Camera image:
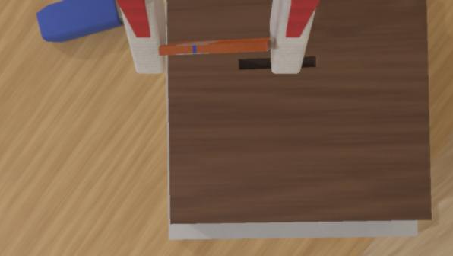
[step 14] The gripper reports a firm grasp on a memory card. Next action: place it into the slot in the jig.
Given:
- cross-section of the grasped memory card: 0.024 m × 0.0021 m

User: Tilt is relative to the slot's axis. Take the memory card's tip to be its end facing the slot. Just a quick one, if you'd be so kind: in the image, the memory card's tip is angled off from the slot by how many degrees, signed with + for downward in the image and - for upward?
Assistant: -19.0°

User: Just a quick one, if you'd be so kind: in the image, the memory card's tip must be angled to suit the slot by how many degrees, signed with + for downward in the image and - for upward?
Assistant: +19.0°

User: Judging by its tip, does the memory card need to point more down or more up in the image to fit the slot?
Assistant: down

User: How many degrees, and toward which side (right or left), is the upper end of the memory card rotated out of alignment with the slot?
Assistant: 3.9° to the left

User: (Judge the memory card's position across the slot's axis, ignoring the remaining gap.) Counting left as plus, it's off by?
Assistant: 14.4 mm

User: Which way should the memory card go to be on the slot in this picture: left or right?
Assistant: right

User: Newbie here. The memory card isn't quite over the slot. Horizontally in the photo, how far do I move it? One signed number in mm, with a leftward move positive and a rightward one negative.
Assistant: -14.4 mm

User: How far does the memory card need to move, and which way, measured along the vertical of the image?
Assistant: 2.9 mm toward the top
